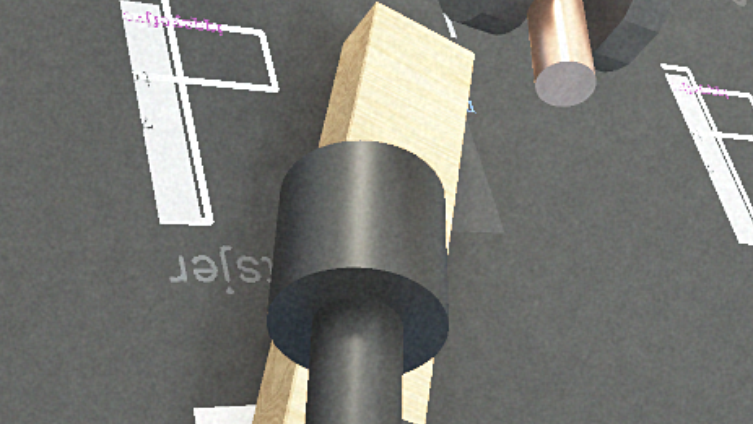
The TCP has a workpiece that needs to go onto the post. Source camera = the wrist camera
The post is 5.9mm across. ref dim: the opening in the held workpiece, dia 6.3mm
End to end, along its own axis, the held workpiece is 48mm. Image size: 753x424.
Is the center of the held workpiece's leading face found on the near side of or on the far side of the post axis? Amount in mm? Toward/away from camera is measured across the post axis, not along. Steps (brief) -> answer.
Leading end at [362, 198], post at [565, 84]
Gap along the axis ≈ 0.2 mm
Pushed straight on, it lands at [362, 196]
Its miss has a component of 103.3 px to the far side
Scale that way ≈ 7.09 px/mm
Offset = 103.3 / 7.09 = 14.6 mm
=> Far side, 14.6 mm
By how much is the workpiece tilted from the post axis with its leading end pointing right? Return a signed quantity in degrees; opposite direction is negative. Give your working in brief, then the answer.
Leading end at [362, 198]
20 mm back along its center line: [356, 348]
If it were straight, that would be at [356, 348]
The difference has a component of 0.1 px left
At about 10.42 px/mm, that's 0.1 / 10.42 = 0.0 mm
Its tail end leans asin(0.0 / 20) = 0° that way
=> 0
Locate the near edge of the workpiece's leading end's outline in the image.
[355, 138]
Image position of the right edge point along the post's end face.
[596, 82]
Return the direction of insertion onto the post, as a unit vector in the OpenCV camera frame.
[0.05, -0.69, 0.72]
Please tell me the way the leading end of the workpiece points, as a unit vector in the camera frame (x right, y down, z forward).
[0.05, -0.70, 0.72]
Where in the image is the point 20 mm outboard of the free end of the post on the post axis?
[587, 236]
